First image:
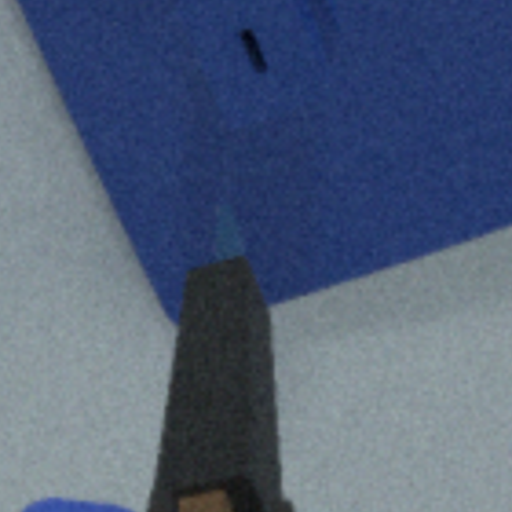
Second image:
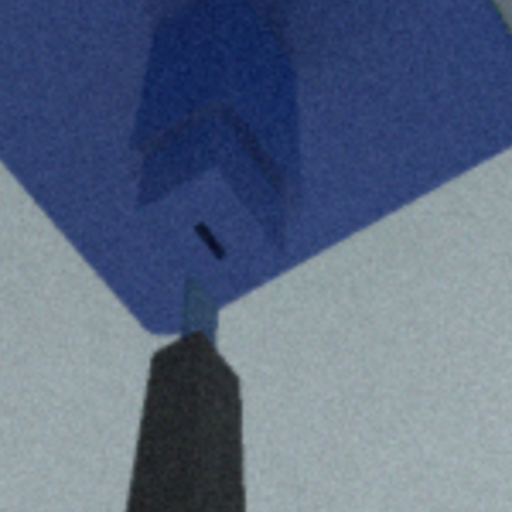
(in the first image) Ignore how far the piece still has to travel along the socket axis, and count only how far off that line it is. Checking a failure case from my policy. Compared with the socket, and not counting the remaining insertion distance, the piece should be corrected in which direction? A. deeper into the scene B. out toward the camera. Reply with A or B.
B
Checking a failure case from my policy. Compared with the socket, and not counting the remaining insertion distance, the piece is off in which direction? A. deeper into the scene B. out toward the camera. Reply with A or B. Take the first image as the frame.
A
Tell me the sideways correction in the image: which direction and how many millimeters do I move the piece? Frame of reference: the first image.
Right, 1.6 mm
